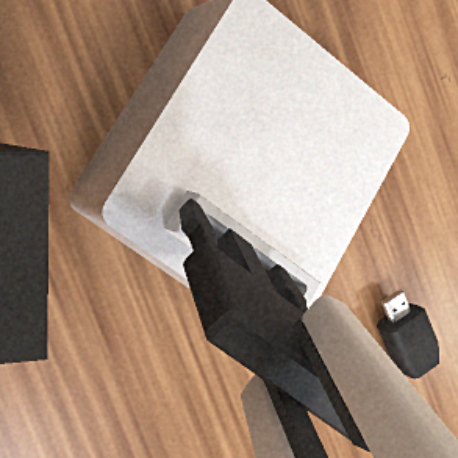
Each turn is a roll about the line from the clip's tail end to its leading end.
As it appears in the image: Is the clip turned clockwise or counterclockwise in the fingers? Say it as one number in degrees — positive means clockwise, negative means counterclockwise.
10
